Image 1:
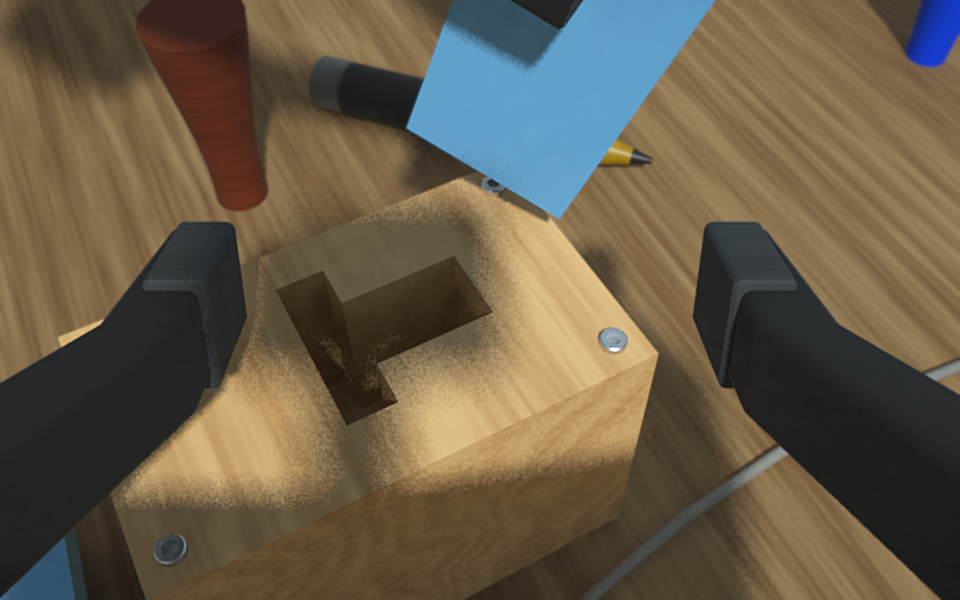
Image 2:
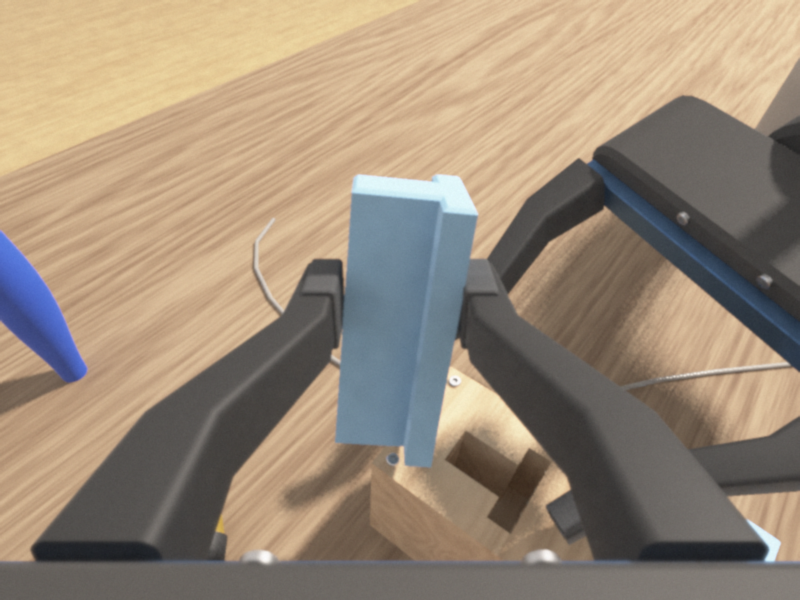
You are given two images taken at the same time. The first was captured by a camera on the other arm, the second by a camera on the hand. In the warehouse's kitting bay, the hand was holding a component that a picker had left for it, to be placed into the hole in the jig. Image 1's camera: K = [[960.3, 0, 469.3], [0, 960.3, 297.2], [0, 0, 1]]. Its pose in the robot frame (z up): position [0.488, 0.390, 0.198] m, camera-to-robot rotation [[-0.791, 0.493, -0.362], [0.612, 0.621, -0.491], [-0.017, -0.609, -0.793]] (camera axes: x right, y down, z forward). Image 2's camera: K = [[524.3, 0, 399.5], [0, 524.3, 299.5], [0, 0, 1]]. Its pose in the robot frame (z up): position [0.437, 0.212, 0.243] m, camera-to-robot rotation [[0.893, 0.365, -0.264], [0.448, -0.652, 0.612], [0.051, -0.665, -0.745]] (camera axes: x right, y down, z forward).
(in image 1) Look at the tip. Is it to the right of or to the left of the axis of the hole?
Right
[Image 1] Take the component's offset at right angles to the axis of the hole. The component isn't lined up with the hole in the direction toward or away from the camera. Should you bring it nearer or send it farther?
Nearer
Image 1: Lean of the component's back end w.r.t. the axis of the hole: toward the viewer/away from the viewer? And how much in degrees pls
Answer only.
12.8° toward
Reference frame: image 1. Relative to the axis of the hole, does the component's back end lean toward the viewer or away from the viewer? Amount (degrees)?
12.8° toward
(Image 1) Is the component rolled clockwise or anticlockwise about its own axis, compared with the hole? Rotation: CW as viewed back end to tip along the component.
Anticlockwise
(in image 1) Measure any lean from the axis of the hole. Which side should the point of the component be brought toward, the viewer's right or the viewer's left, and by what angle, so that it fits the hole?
The viewer's right, 15.9°
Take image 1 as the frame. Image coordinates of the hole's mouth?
(393, 317)
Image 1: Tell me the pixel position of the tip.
(517, 118)
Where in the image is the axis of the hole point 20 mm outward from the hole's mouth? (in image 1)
(383, 242)
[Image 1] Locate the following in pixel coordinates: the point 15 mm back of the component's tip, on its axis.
(544, 67)
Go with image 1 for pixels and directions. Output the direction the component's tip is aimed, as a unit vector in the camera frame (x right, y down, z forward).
[-0.27, 0.41, 0.87]
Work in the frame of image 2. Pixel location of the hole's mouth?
(492, 469)
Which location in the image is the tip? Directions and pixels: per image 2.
(381, 433)
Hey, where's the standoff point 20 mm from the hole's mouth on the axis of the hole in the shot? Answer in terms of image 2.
(503, 444)
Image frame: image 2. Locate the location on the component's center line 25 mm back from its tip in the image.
(389, 373)
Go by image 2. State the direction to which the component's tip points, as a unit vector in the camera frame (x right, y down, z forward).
[-0.11, 0.88, 0.47]
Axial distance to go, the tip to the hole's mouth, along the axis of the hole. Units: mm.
15 mm
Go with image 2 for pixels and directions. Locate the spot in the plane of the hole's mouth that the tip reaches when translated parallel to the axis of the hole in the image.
(380, 452)
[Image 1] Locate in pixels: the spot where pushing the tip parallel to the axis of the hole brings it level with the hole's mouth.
(515, 177)
